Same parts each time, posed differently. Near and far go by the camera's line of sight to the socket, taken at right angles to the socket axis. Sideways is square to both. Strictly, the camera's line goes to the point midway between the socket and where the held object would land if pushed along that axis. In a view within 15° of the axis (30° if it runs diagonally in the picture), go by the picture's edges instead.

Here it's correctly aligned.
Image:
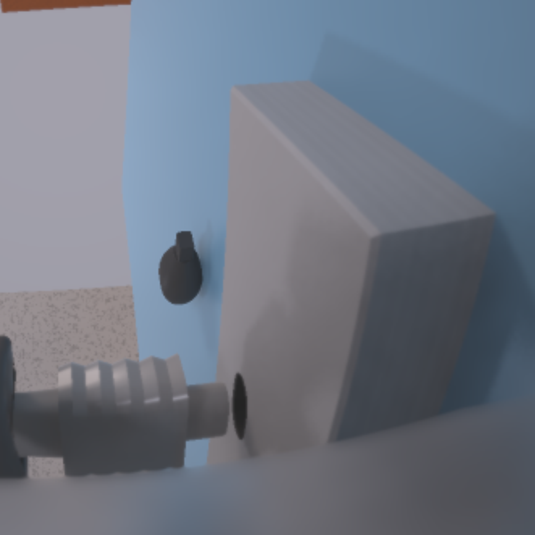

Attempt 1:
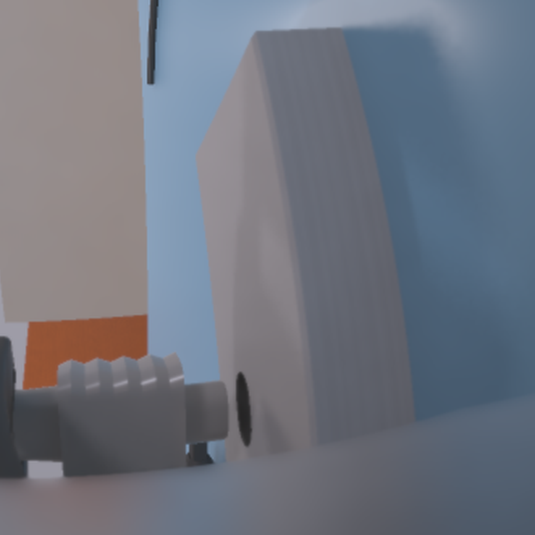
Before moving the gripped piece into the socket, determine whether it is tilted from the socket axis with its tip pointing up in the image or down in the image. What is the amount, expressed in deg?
0°
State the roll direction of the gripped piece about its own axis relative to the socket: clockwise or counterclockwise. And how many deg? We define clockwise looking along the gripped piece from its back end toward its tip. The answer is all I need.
Clockwise, 18°
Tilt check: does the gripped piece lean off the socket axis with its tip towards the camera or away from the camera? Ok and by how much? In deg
Towards, 1°
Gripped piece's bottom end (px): (224, 409)
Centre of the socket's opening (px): (243, 409)
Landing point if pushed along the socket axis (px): (239, 407)
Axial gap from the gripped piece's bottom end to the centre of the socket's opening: 2 mm

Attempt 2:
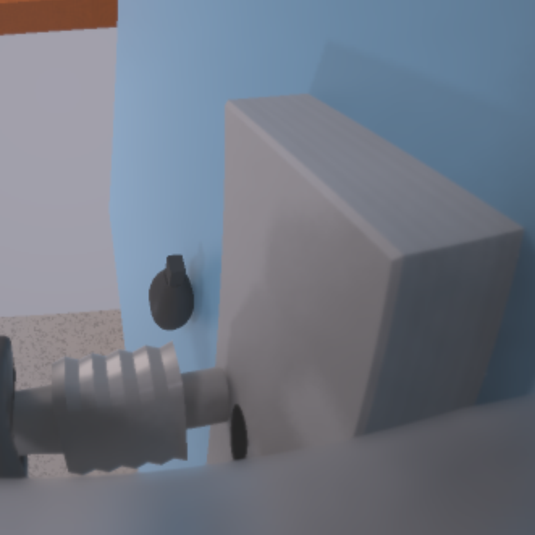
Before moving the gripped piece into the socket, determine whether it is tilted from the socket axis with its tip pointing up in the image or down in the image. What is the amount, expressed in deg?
Up, 3°
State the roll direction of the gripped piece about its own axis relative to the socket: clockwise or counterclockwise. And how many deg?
Clockwise, 2°
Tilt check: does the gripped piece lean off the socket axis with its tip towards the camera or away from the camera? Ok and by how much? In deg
Towards, 5°
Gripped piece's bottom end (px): (224, 394)
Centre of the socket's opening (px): (238, 439)
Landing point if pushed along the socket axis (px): (228, 393)
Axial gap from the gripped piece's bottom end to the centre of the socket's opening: 1 mm

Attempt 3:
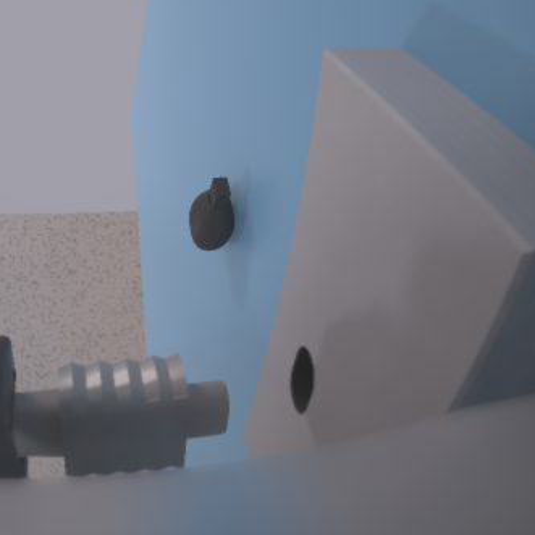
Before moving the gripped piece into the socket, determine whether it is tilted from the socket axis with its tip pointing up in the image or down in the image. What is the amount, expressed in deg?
Up, 3°
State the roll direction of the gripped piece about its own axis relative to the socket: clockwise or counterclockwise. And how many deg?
Counterclockwise, 8°
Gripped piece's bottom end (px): (223, 406)
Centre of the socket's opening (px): (301, 380)
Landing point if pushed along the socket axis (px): (292, 398)
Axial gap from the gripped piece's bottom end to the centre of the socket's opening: 10 mm

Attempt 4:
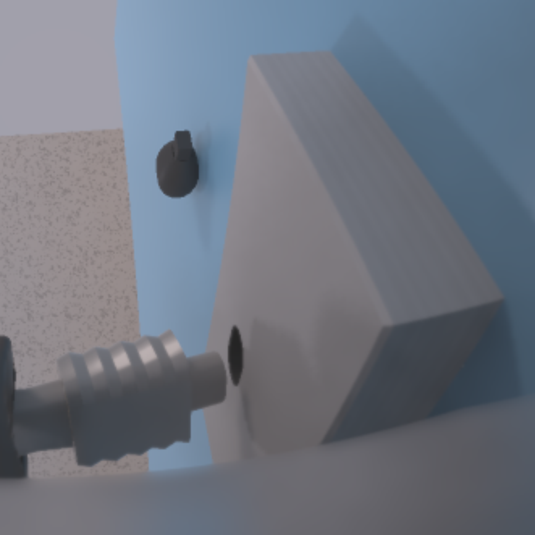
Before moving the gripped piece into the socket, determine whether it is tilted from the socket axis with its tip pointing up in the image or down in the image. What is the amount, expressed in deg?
Up, 9°
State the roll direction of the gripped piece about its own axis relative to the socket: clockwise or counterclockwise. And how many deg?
Counterclockwise, 15°
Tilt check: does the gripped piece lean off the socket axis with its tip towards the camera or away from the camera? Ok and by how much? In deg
Away, 6°
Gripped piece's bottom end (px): (219, 376)
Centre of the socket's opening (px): (235, 356)
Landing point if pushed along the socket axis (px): (239, 373)
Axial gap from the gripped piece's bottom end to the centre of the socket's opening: 3 mm

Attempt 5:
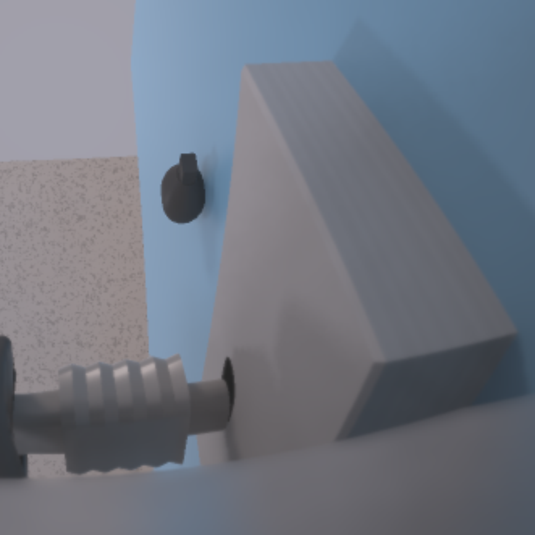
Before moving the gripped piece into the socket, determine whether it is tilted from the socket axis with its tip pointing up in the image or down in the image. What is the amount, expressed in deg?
Up, 3°
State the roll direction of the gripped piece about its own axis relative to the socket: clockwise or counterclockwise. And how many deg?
Counterclockwise, 4°
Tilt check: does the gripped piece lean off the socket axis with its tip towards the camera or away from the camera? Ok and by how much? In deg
Away, 2°
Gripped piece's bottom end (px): (223, 404)
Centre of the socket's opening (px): (227, 390)
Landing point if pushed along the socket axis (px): (225, 404)
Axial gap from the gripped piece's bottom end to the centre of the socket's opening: 0 mm

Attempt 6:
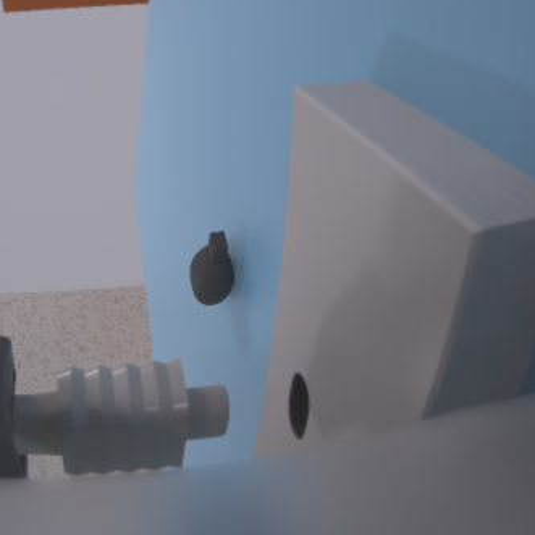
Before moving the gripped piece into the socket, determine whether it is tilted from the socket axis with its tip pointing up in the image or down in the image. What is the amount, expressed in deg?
0°
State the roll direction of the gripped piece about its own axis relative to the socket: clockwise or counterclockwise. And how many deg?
Clockwise, 10°
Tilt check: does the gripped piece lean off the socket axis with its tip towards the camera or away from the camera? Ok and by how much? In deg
0°
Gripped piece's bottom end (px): (224, 410)
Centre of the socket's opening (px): (298, 406)
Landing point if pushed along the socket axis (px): (295, 399)
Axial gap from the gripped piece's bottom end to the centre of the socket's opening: 11 mm
